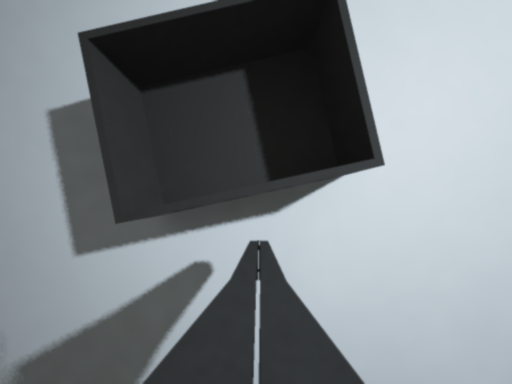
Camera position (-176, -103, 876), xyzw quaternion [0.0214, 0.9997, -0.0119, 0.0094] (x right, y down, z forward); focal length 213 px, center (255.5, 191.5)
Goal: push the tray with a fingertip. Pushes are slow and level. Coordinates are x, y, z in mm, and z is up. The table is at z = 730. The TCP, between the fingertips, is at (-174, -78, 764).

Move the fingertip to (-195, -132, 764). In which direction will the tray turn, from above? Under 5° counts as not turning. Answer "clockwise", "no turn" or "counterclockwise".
counterclockwise

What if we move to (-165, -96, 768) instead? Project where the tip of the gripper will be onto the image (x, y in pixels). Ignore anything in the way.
(239, 213)
